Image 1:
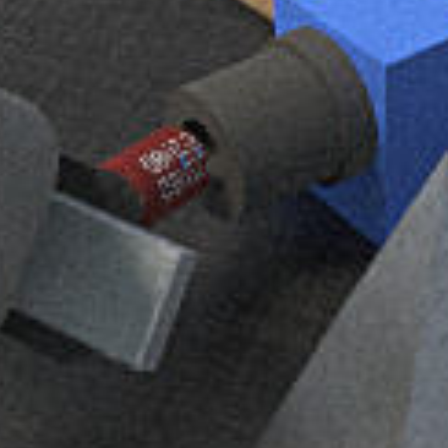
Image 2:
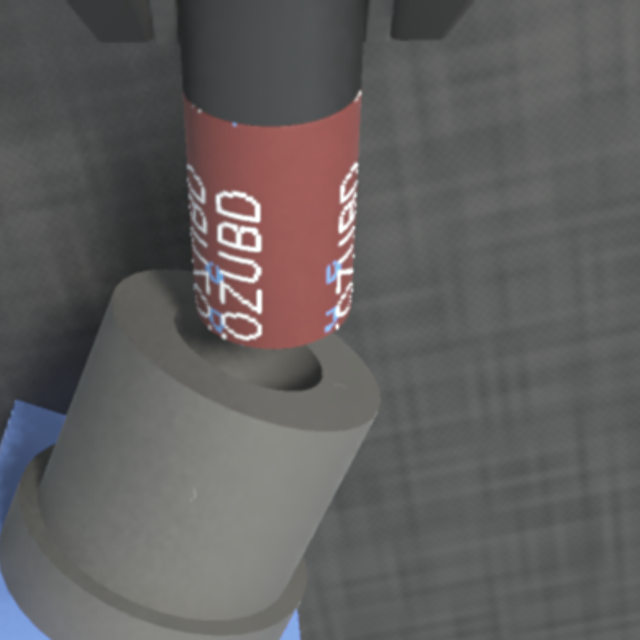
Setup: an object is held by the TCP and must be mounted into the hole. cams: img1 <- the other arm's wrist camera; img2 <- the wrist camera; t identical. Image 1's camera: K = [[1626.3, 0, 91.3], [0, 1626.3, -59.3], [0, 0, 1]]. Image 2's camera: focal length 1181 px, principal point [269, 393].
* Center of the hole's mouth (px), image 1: [203, 155]
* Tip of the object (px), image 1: [179, 161]
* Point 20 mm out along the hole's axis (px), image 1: [113, 195]
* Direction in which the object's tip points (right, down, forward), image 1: [0.60, -0.25, 0.76]
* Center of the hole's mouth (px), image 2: [249, 344]
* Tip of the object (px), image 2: [273, 302]
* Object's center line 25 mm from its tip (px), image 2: [271, 46]
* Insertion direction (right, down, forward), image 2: [-0.38, 0.81, 0.44]
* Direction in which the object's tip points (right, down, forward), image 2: [0.01, 0.75, 0.66]
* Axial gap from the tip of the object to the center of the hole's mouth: 5 mm
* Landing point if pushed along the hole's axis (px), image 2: [252, 349]
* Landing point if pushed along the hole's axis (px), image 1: [202, 151]
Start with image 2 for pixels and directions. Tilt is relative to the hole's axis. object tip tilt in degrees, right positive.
20
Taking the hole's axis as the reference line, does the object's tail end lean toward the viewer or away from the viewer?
Toward
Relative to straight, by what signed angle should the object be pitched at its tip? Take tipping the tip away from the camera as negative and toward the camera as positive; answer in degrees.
+18°
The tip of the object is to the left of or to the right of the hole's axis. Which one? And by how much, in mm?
0 mm
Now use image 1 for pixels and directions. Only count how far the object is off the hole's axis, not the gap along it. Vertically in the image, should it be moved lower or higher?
Lower
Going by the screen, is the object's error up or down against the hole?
The error is up on the screen.
